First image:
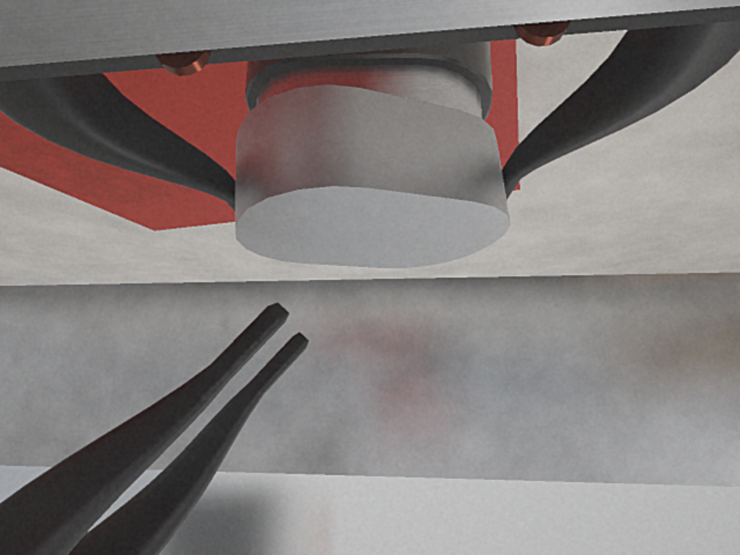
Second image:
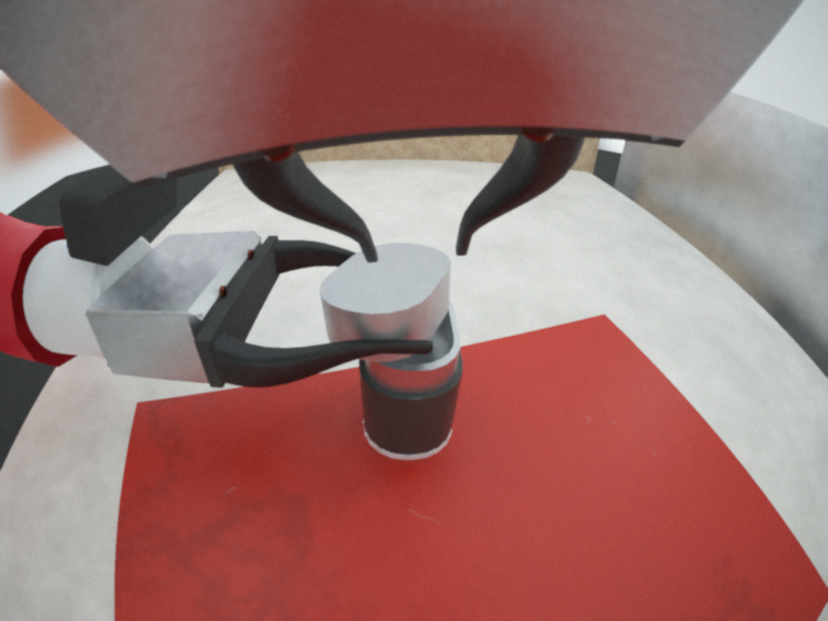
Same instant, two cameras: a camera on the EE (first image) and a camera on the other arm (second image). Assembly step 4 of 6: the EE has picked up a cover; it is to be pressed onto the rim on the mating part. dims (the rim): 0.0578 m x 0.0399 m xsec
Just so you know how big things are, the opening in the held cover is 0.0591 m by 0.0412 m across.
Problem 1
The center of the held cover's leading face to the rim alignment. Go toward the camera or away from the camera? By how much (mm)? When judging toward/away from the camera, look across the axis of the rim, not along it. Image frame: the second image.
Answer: Toward, 0.4 mm

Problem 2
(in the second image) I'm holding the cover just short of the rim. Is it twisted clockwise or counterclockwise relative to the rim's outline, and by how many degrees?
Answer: Clockwise, 25 degrees.

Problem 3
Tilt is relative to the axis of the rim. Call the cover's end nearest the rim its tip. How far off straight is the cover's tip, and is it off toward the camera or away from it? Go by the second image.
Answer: 4°, toward the camera

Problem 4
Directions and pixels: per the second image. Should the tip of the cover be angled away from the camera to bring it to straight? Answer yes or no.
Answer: yes

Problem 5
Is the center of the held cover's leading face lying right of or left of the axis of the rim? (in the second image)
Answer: Left

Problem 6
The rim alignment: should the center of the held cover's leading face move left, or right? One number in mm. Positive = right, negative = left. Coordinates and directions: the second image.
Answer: 8.9

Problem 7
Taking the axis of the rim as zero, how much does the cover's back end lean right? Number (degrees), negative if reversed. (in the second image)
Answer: -3

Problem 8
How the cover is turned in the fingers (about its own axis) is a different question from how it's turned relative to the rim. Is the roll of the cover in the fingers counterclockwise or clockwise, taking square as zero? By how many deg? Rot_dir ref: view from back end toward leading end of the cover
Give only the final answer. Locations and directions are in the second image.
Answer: Clockwise, 25°
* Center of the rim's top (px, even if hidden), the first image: (368, 159)
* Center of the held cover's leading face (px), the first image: (369, 154)
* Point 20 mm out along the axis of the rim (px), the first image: (367, 233)
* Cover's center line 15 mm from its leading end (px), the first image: (374, 211)
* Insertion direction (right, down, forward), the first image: [0.01, -0.98, 0.22]
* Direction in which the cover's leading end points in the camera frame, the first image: [-0.07, -0.96, 0.27]
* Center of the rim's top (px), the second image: (411, 322)
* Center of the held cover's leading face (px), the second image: (390, 316)
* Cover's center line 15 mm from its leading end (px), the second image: (389, 285)
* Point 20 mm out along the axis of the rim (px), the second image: (413, 283)
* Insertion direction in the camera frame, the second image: [-0.04, 0.80, 0.60]
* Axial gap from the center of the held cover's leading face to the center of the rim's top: 3.1 mm
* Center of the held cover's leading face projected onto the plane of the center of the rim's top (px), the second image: (390, 321)
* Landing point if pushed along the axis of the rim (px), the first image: (369, 142)
